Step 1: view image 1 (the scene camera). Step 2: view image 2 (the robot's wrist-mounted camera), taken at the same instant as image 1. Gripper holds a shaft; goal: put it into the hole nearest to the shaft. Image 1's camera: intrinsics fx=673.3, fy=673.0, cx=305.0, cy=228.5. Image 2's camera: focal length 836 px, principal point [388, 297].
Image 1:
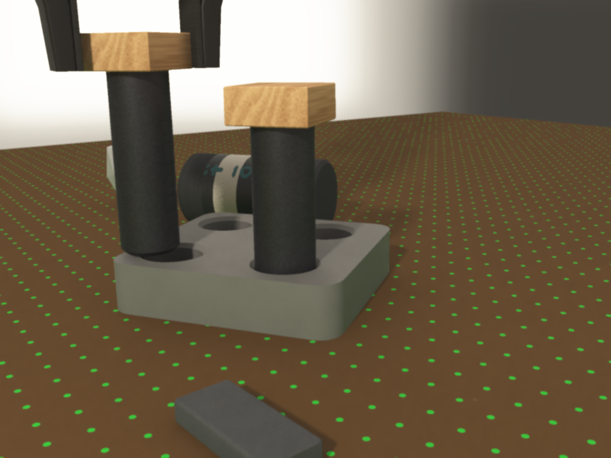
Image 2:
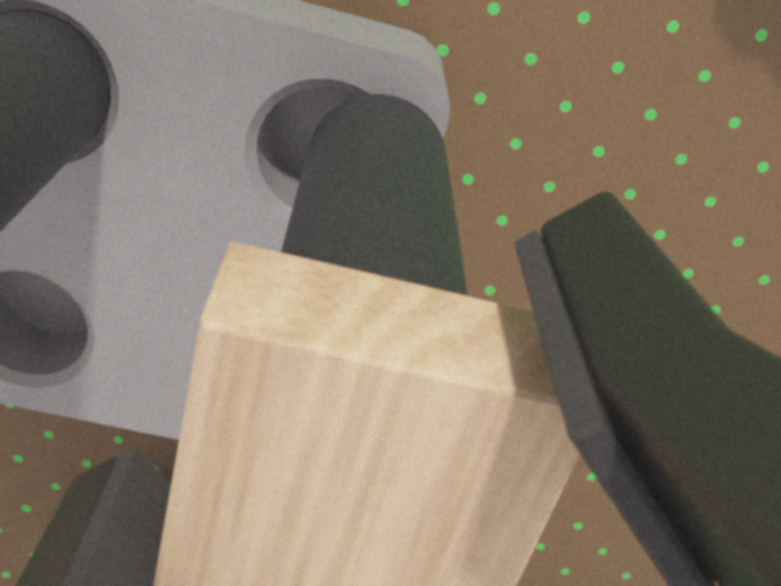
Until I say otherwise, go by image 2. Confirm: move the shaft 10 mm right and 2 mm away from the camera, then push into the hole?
No. That move goes the wrong way. Shift the shaft 10 mm left and 2 mm away from the camera. Then guide it straight in.

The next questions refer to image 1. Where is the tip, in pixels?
[151, 249]

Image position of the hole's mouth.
[173, 251]

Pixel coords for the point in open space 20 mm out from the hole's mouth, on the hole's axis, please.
[170, 208]

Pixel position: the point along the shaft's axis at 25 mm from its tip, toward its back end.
[146, 194]

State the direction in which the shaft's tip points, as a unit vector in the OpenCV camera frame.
[0.01, 0.97, 0.26]

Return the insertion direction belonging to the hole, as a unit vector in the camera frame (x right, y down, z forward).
[0.01, 0.97, 0.26]

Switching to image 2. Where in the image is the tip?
[377, 158]

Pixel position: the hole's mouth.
[324, 158]

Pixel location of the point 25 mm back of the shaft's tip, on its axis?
[374, 213]

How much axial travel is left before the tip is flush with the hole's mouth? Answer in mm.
1 mm

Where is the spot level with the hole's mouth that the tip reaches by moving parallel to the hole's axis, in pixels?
[377, 156]

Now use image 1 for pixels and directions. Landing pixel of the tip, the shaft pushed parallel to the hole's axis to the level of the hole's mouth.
[151, 251]
